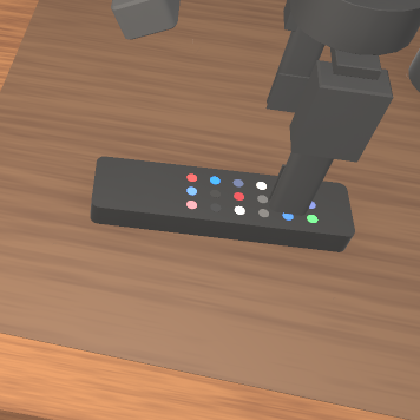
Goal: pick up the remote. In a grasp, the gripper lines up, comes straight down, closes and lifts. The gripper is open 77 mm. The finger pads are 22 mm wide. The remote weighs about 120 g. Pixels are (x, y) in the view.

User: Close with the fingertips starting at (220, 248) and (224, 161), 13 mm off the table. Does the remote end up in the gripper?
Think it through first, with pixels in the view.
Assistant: Way in: clear.
The fingers overlap it by 5 mm from their tips.
Width at the pads: 46 mm
Once gripped, the pads press on it head-on.
Weight: about 120 g
Center of mass: (218, 202), 2 mm horizontally from the middle of where it's gripped
The pads can hold that.
Answer: Yes
